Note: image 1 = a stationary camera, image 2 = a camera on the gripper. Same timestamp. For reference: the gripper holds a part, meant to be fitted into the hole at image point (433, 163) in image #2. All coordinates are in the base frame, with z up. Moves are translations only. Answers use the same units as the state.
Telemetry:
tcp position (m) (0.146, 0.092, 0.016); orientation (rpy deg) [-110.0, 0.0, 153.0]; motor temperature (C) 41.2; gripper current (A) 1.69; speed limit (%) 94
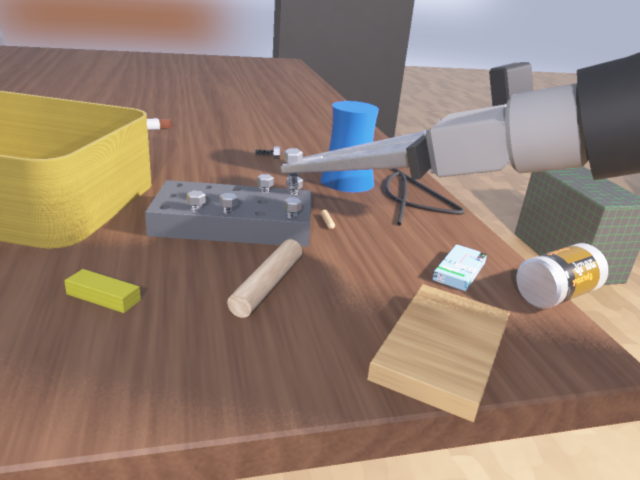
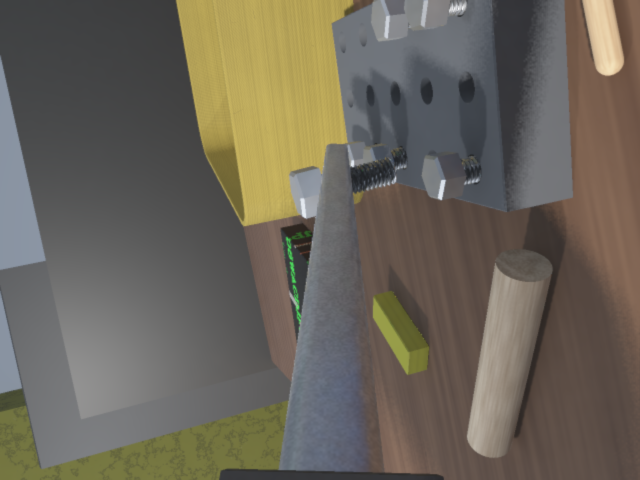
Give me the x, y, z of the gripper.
(0.146, 0.092, 0.016)
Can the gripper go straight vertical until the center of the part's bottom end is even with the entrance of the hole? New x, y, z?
(0.146, 0.092, -0.009)
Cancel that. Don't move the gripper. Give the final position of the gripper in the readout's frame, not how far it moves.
(0.146, 0.092, 0.016)
